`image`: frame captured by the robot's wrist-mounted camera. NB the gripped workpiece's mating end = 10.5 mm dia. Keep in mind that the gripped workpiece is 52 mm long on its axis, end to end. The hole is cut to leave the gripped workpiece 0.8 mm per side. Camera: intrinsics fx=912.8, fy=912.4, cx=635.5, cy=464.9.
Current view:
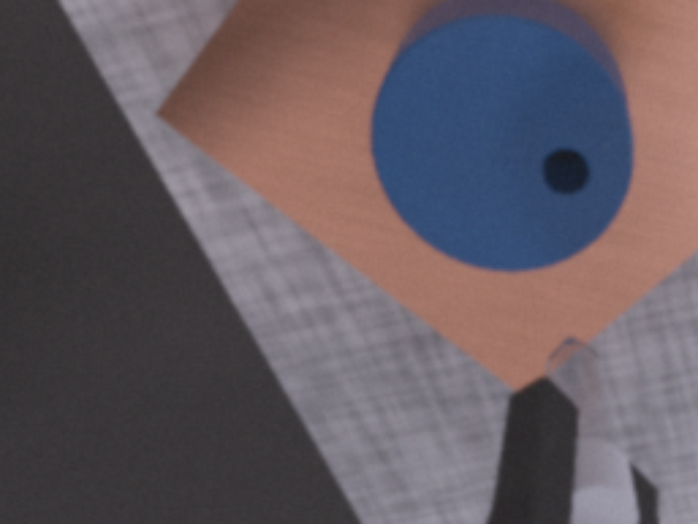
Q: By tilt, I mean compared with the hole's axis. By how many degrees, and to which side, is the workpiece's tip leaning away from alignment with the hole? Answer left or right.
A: 4 degrees, left

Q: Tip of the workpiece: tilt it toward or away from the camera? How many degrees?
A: Toward, 3°
